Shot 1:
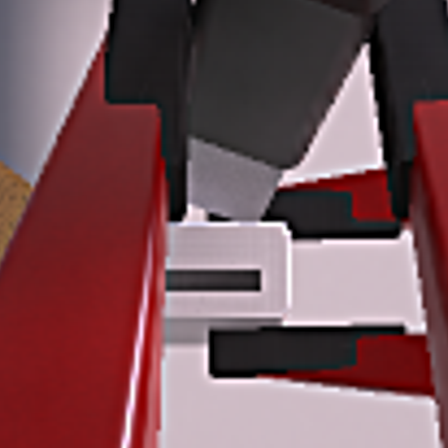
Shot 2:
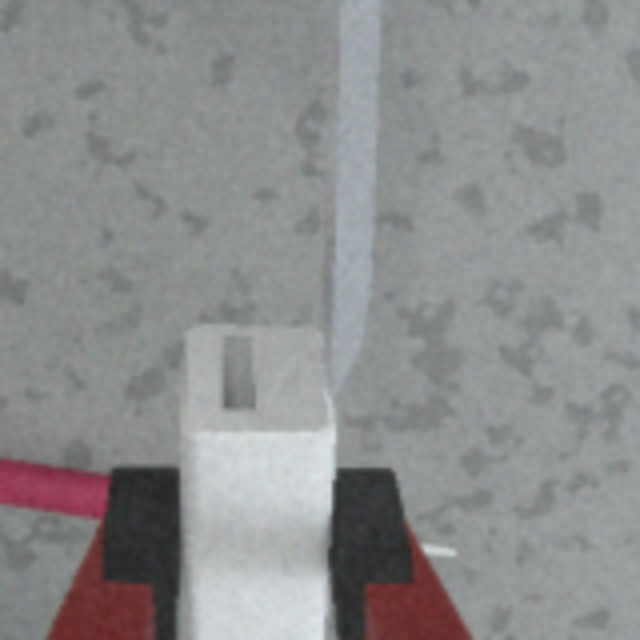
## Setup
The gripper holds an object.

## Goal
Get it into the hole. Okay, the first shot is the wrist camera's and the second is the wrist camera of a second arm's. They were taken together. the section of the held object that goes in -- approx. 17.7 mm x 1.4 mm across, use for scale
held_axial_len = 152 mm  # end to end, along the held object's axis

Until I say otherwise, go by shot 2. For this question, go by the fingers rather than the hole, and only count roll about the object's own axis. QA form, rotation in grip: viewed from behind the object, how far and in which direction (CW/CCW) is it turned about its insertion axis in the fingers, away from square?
20° CW
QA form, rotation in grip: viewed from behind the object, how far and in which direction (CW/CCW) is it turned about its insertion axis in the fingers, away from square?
20° CW
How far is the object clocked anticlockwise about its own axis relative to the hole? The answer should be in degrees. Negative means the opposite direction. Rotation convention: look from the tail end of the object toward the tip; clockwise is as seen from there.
-20
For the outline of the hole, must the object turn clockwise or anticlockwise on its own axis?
Anticlockwise
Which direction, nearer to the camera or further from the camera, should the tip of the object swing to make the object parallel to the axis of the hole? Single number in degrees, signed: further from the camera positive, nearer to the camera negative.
-3
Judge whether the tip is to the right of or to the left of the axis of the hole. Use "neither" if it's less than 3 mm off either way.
Right
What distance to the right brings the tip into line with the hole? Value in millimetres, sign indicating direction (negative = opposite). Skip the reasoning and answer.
-13.7
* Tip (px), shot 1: (214, 211)
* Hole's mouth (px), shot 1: (208, 280)
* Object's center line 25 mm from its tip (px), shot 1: (223, 186)
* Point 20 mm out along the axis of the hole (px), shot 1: (208, 262)
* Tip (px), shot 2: (344, 373)
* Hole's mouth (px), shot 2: (238, 370)
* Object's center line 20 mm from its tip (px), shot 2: (349, 233)
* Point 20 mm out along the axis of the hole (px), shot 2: (240, 227)
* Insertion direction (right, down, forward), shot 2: [-0.01, 0.83, 0.56]
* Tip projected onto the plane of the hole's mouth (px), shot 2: (344, 376)
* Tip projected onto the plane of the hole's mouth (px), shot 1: (214, 212)
